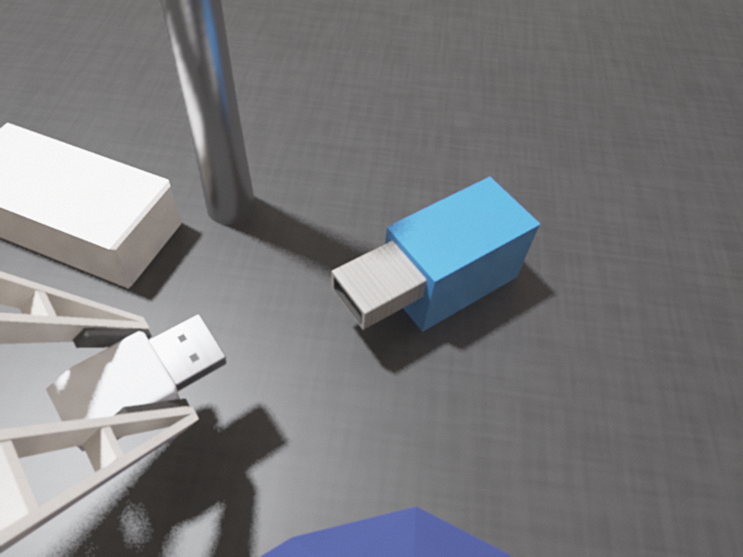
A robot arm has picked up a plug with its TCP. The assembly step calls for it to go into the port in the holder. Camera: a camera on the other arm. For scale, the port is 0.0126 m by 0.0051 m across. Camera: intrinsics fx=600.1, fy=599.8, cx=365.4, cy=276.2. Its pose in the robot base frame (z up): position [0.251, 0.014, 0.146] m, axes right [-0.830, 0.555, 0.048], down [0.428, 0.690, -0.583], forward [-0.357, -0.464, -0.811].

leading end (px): (213, 338)
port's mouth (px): (347, 300)
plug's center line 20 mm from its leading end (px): (126, 386)
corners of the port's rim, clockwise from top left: (334, 277), (361, 312), (360, 323), (334, 288)
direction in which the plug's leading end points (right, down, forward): [0.80, -0.45, 0.39]
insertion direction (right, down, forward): [0.83, -0.43, 0.36]
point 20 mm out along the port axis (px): (278, 336)
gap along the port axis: 34.8 mm
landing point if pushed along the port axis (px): (346, 271)
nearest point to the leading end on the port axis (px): (222, 365)

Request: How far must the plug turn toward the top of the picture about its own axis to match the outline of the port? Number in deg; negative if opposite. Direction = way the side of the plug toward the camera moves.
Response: 8

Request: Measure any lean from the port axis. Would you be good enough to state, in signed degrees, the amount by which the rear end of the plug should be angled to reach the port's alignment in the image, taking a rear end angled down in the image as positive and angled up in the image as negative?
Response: -2°

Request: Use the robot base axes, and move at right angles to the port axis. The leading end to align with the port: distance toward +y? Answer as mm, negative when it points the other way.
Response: 1.1

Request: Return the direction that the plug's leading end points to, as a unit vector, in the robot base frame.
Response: [-1.00, -0.05, -0.01]

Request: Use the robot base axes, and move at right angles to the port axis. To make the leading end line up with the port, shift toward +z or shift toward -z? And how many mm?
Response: -z, 11.0 mm

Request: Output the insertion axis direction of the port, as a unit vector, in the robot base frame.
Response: [-1.00, 0.00, 0.00]

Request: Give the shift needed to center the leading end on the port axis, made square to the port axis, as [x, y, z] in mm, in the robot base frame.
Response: [0.0, 1.1, -11.0]

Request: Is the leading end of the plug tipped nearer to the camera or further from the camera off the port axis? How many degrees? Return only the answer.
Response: further, 2 deg

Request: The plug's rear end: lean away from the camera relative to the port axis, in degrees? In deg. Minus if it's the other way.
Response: -2

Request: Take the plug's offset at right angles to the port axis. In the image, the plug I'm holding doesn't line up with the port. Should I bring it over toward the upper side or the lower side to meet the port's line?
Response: lower

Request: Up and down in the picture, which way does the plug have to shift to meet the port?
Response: Down

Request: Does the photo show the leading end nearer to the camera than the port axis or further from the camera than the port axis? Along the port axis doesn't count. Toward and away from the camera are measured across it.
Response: nearer

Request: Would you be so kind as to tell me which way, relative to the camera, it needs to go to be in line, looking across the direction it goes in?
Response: Away from the camera
